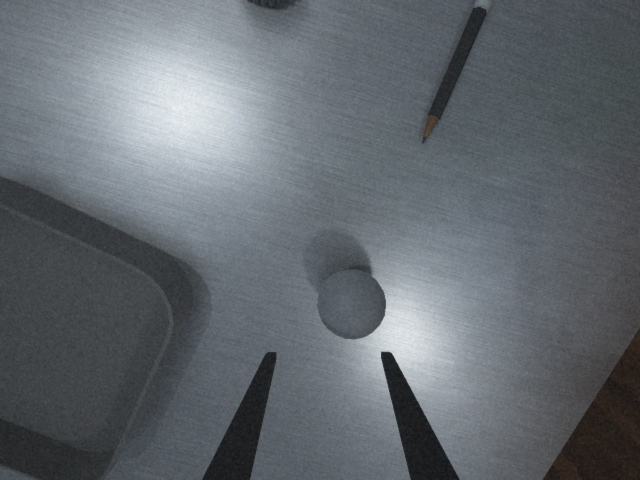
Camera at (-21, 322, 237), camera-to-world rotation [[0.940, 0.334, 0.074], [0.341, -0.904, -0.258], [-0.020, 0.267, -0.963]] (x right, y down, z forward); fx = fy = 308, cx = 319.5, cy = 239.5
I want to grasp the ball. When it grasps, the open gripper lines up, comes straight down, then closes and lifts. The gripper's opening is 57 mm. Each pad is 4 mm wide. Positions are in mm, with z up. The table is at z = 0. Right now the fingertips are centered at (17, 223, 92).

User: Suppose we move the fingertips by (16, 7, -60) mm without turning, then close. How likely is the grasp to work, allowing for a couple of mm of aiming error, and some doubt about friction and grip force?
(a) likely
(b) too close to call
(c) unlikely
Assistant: a

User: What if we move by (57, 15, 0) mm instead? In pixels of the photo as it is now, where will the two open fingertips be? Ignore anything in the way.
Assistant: (382, 364) and (487, 364)

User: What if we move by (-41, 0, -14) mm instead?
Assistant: (213, 318) and (311, 317)
